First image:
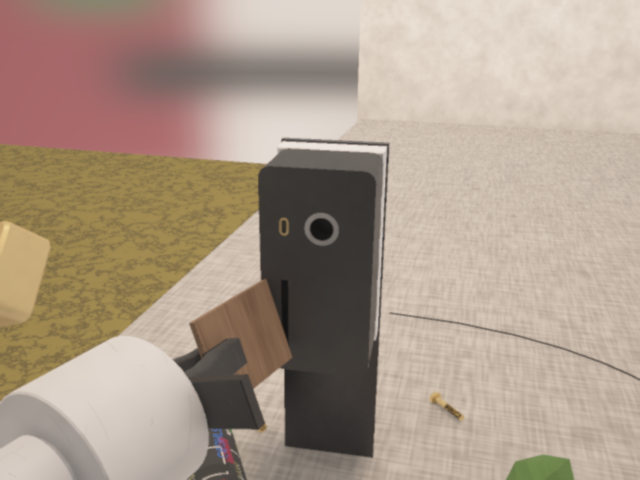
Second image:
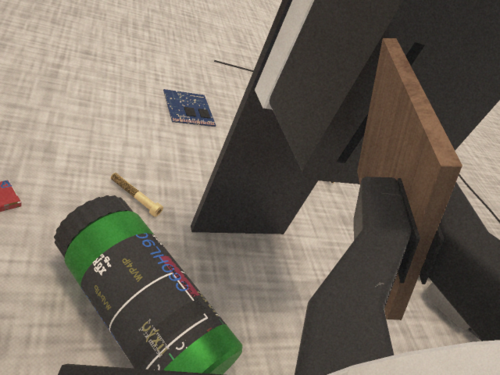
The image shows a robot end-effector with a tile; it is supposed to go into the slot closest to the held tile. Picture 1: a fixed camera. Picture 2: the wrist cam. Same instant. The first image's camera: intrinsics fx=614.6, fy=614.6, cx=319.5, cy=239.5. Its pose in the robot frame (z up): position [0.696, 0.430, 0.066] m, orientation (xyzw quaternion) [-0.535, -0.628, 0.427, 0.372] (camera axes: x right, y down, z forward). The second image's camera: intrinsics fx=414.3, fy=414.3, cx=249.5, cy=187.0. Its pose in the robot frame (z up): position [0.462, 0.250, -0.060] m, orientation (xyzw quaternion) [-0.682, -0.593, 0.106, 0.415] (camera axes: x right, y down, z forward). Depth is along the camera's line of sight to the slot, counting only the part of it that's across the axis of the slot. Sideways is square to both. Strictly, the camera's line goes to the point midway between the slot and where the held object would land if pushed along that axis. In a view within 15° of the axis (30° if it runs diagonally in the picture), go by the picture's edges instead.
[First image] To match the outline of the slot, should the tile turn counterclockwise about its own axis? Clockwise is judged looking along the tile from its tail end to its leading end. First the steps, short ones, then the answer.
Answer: Across its leading end, its midline runs from (263, 279) to (289, 357)
Matched to the slot, that would run from (276, 280) to (277, 355)
So it's rolled about 21° counterclockwise
Answer: no
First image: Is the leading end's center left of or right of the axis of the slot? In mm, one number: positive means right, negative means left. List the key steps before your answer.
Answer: Leading end at (276, 319), slot at (284, 318)
Gap along the axis ≈ 4.4 mm
Pushed straight in, it lands at (278, 315)
Its miss has a component of 6.7 px left
Scale that way ≈ 1.57 px/mm
Offset = 6.7 / 1.57 = 4.3 mm
Answer: -4.3
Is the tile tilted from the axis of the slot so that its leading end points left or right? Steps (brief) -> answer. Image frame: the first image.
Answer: Leading end at (276, 319)
30 mm back along its center line: (248, 339)
If it were straight, that would be at (264, 343)
The difference has a component of 16.5 px left
At about 1.7 px/mm, that's 16.5 / 1.7 = 9.7 mm
Its tail end leans asin(9.7 / 30) = 19° that way, so its leading end points right
Answer: right
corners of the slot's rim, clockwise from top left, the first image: (280, 279), (288, 280), (288, 355), (281, 354)
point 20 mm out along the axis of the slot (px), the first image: (277, 333)
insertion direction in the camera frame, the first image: [0.18, -0.35, 0.92]
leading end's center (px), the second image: (374, 112)
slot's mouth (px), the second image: (375, 109)
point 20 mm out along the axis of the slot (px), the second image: (402, 145)
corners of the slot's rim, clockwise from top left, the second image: (414, 42), (425, 45), (345, 163), (335, 162)
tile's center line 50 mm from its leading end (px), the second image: (403, 208)
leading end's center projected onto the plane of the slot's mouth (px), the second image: (369, 105)
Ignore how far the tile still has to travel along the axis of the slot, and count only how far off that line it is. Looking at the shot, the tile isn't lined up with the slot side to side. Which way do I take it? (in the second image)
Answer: Right
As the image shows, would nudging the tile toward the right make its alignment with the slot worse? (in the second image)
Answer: No
